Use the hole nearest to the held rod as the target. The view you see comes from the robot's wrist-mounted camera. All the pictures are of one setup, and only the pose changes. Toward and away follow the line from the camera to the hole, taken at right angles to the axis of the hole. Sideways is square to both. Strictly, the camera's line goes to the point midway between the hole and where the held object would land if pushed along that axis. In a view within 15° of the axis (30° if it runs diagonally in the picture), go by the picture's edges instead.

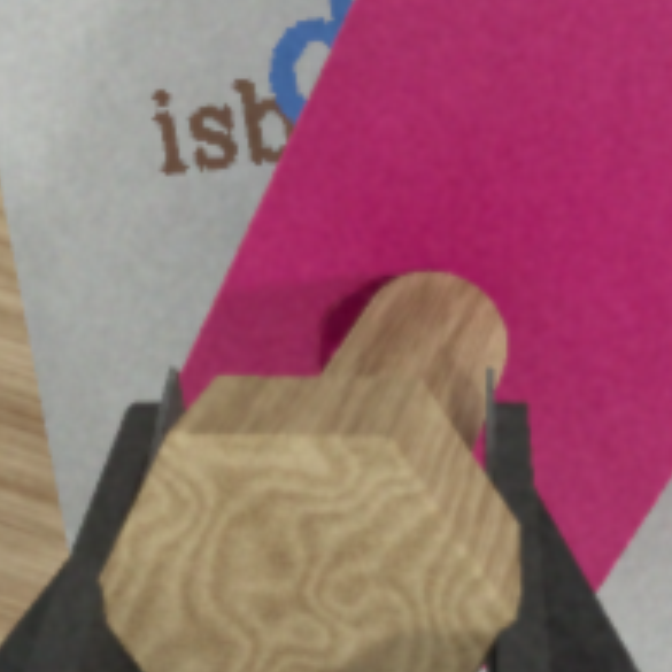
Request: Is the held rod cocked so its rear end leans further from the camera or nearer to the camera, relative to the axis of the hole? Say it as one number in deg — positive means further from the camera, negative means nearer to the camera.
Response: -1.1

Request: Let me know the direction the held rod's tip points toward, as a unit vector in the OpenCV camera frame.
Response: [0.15, -0.36, 0.92]

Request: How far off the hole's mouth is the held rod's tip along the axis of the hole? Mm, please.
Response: 1.2 mm

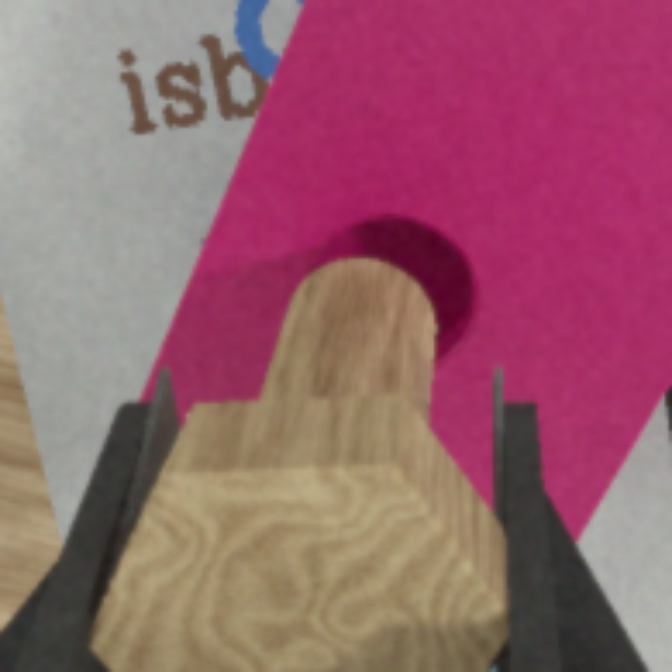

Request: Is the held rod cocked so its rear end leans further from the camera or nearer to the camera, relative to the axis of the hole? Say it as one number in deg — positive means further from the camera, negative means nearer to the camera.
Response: 0.0

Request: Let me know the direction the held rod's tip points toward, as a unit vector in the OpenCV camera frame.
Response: [0.00, -0.42, 0.91]

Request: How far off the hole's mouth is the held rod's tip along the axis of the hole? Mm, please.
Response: 6.0 mm

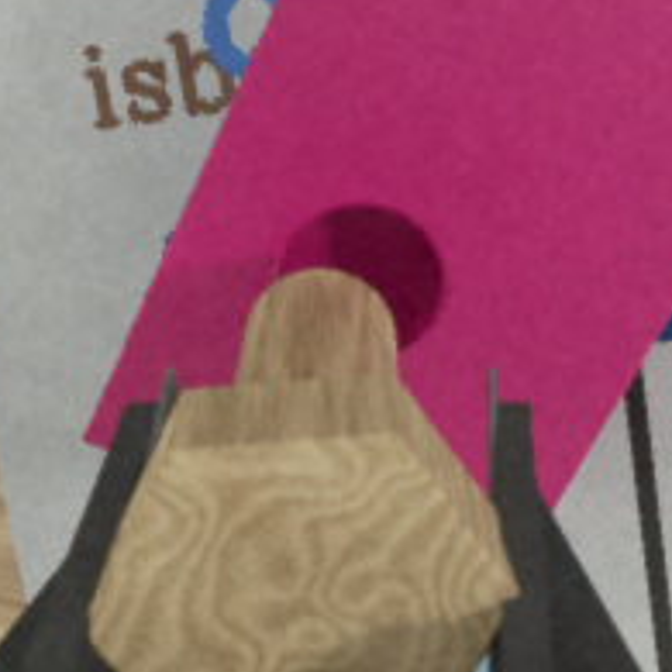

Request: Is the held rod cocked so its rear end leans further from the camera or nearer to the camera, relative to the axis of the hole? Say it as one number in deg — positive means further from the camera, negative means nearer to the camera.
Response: -2.2

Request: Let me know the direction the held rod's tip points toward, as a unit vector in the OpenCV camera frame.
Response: [-0.08, -0.37, 0.93]

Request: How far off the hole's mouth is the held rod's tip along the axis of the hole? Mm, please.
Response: 8.0 mm

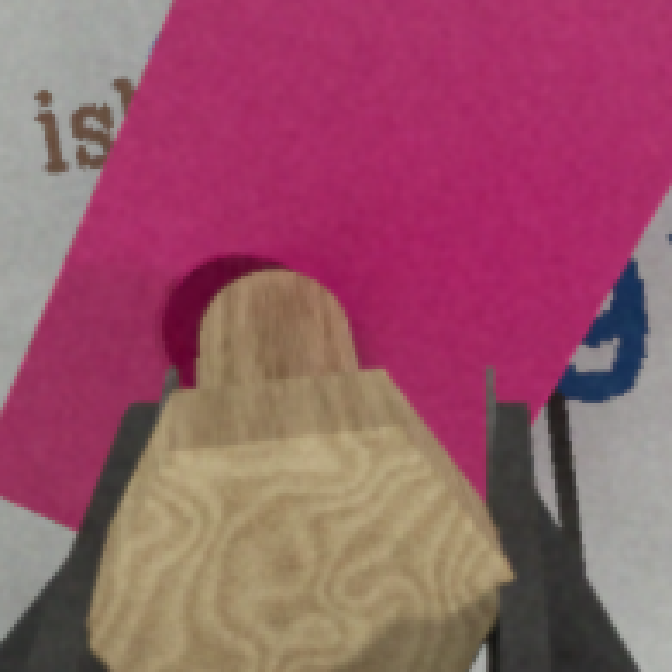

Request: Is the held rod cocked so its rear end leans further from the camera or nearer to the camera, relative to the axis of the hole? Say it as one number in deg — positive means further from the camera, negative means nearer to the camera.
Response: -6.0

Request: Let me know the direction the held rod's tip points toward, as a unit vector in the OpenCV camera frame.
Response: [-0.17, -0.37, 0.92]

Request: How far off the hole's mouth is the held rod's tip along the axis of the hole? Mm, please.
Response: 4.0 mm

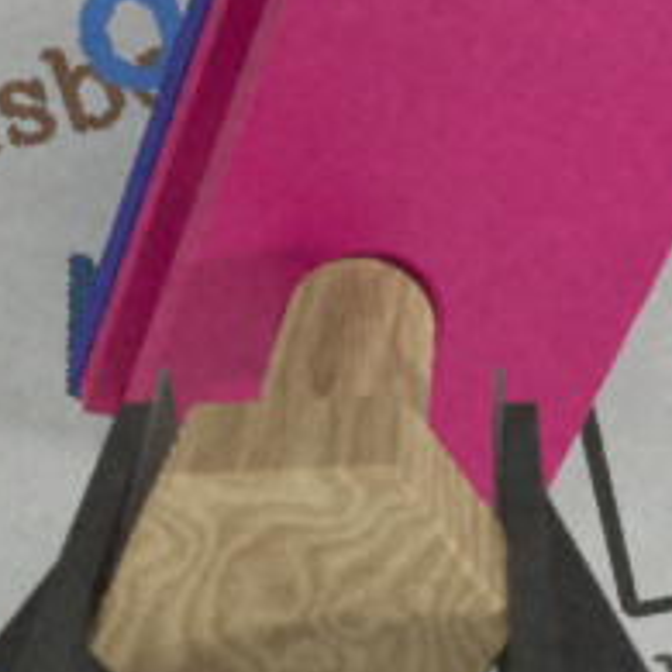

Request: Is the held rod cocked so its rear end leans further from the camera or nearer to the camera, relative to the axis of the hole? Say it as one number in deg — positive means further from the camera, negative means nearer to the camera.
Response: -11.9

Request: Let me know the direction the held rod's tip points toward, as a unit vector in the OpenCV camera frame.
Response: [0.00, -0.42, 0.91]

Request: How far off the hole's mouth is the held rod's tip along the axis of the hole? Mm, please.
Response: 8.1 mm

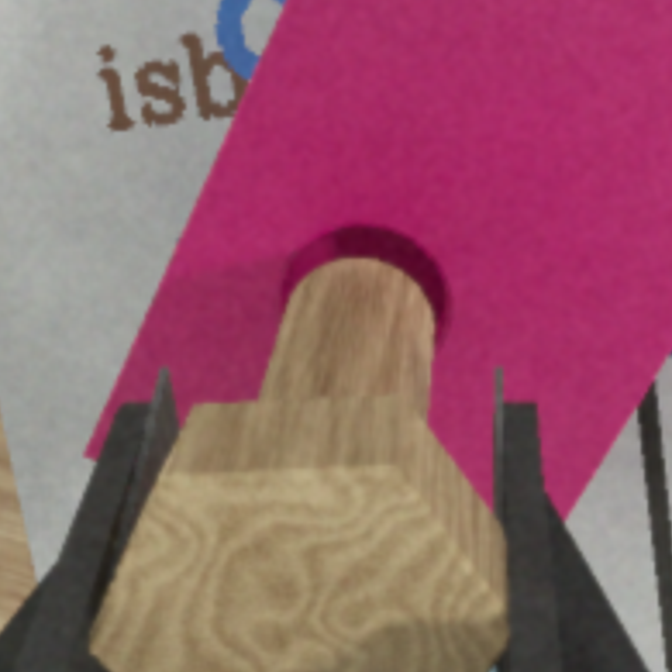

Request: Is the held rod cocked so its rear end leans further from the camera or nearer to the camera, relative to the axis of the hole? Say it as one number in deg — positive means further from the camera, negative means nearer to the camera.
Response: 0.0

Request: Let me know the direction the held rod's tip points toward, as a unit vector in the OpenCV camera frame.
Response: [0.00, -0.42, 0.91]

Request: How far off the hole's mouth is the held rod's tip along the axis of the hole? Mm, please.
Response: 4.9 mm

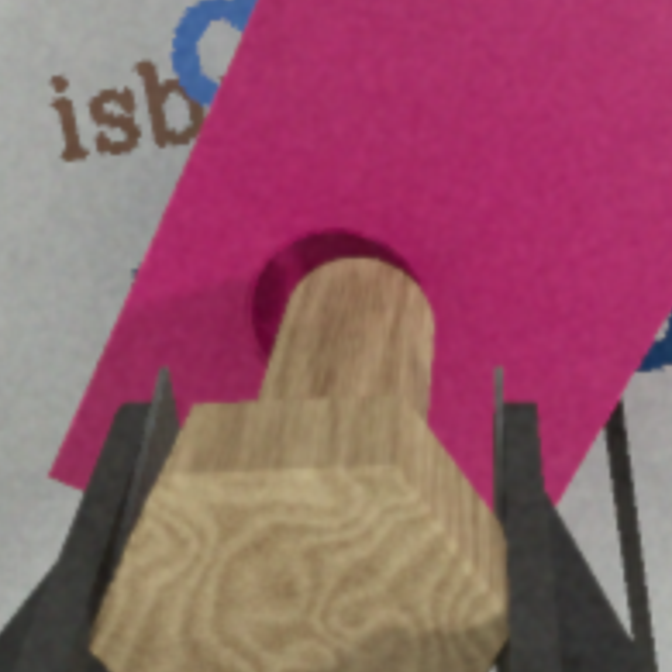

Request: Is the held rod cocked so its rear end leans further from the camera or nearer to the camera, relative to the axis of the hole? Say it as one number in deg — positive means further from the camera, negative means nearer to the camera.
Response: 3.4

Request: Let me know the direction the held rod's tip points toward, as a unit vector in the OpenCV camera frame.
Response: [0.00, -0.42, 0.91]

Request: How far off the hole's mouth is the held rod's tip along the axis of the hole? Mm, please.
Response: 3.1 mm
